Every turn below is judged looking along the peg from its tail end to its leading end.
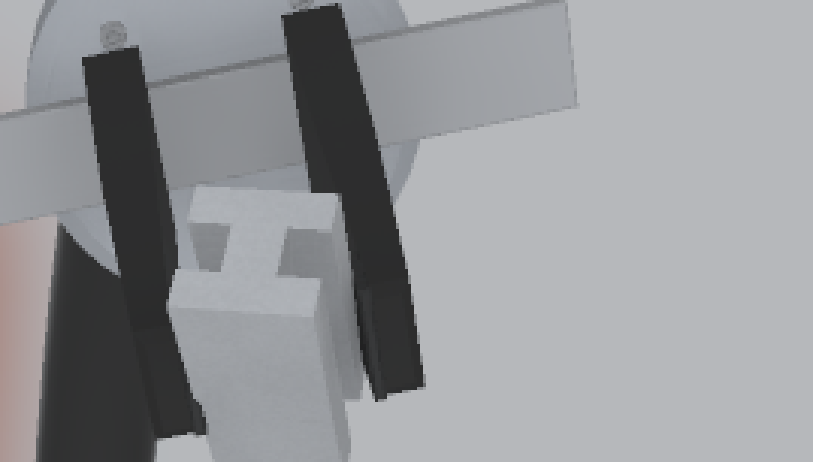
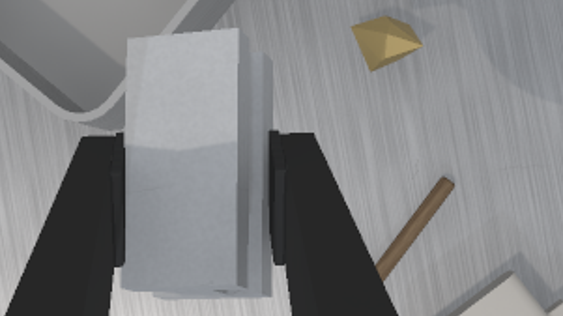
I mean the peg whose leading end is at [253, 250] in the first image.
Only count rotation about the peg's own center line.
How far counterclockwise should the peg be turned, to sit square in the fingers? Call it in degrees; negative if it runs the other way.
-20
